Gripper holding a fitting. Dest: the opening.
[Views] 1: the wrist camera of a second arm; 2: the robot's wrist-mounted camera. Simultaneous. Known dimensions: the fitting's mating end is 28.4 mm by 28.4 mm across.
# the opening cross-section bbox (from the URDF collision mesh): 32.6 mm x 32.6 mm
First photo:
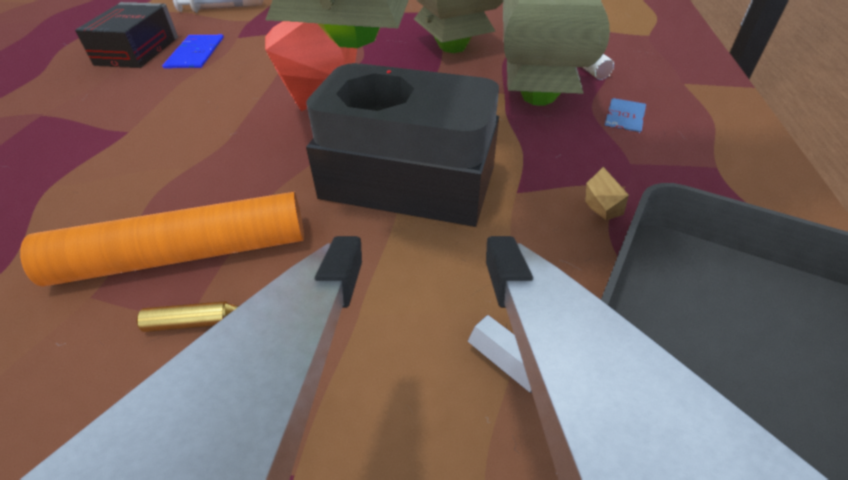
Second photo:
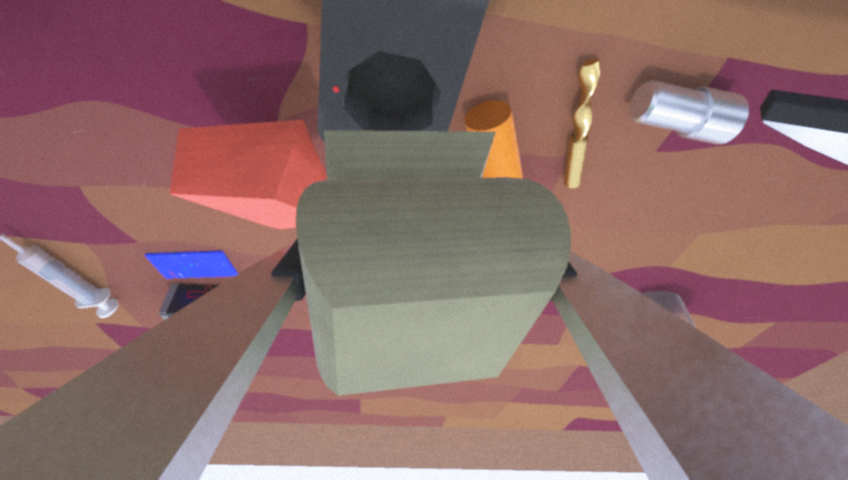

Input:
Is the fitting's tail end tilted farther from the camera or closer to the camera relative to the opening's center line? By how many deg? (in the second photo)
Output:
0°

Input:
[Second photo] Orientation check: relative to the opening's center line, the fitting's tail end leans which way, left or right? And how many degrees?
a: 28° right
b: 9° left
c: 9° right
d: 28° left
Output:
c

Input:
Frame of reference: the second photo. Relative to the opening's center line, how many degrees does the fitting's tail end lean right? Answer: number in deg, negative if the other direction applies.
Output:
9

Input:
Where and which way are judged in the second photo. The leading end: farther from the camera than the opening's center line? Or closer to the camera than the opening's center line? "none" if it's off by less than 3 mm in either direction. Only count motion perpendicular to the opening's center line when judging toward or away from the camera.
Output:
Farther

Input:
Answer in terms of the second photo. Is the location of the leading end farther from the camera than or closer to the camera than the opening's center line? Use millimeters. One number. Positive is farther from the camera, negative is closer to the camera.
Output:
5.7

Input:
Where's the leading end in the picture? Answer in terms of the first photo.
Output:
[354, 34]

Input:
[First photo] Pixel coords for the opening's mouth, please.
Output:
[375, 91]

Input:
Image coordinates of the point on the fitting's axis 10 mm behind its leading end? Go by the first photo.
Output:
[350, 10]

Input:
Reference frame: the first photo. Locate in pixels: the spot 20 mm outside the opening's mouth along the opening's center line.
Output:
[371, 46]

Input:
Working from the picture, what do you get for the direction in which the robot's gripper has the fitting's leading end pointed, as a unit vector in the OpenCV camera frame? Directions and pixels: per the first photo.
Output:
[0.04, 0.58, 0.81]

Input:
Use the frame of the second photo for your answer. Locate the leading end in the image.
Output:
[397, 161]

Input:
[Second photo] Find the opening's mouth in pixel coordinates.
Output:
[391, 99]

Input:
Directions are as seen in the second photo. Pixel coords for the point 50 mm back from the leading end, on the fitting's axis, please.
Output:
[422, 294]

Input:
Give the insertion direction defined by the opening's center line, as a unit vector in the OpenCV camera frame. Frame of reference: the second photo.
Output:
[0.00, -0.77, 0.64]

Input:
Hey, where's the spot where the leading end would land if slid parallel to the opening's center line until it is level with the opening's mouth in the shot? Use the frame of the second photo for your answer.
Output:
[400, 114]

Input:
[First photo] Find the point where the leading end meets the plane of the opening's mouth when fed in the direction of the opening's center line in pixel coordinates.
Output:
[361, 93]

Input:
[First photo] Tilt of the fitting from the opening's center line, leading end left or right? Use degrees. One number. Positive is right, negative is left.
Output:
3

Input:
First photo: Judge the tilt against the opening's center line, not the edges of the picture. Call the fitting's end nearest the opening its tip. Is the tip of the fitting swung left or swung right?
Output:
It's swung right.

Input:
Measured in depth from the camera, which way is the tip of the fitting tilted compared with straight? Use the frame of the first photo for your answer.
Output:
Away from the camera

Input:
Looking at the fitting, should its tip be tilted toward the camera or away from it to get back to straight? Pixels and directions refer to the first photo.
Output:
toward
